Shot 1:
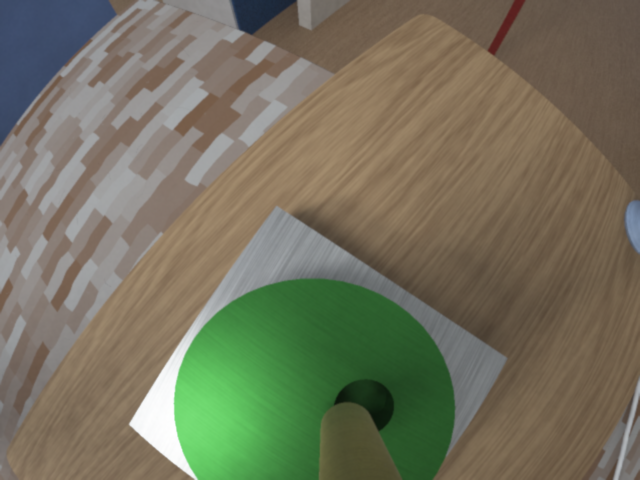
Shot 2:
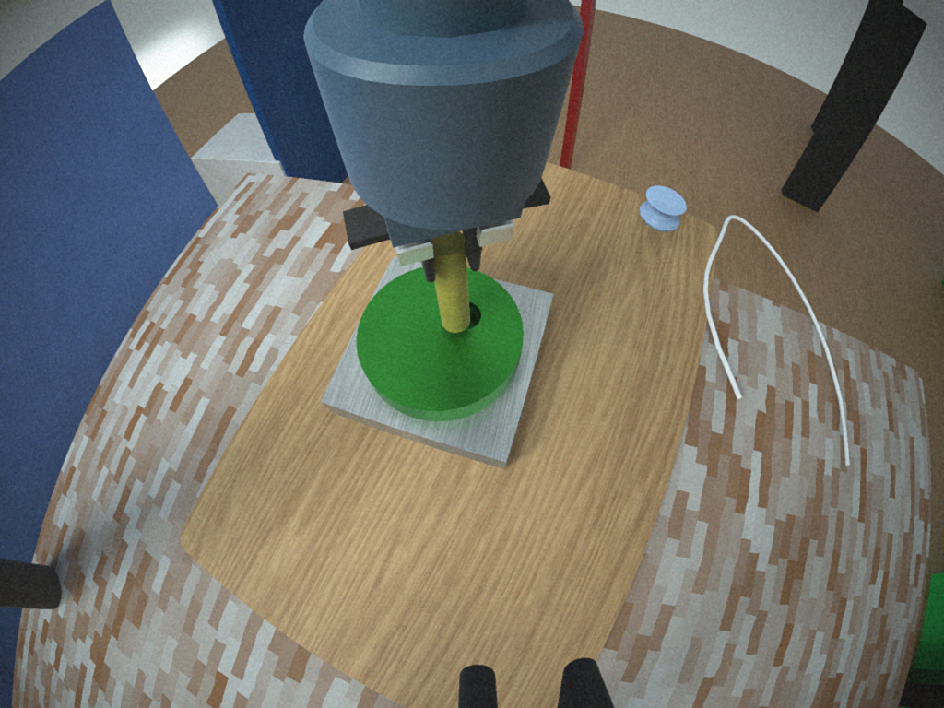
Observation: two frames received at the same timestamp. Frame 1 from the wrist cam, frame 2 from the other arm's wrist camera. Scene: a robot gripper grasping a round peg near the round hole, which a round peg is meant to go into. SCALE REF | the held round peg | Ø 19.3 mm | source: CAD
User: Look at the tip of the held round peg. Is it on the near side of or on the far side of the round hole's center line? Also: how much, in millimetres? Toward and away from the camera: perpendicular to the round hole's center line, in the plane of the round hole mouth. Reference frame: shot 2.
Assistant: Near side, 6.8 mm
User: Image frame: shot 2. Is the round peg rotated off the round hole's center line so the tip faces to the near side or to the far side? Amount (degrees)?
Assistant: 0.0°
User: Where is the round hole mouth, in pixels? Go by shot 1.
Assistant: x=364, y=408
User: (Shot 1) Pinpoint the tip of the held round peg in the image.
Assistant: x=346, y=426
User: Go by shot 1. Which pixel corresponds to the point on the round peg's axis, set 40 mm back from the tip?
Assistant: x=356, y=471
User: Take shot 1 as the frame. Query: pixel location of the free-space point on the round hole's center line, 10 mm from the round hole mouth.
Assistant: x=367, y=415
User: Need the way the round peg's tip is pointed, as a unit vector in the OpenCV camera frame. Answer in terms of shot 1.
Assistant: [0.00, 0.22, 0.97]
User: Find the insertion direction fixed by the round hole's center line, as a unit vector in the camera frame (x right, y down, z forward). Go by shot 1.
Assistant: [0.00, 0.22, 0.97]
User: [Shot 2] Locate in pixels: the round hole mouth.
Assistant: x=464, y=315
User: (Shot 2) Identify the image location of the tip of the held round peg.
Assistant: x=455, y=320
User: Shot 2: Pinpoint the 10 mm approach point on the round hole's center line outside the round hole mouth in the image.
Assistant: x=463, y=307
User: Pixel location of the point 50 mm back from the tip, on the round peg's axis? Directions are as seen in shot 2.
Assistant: x=450, y=274
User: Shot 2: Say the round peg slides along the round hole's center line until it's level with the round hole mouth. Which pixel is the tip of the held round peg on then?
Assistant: x=456, y=324
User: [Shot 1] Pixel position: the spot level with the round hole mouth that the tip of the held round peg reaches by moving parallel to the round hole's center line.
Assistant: x=345, y=421
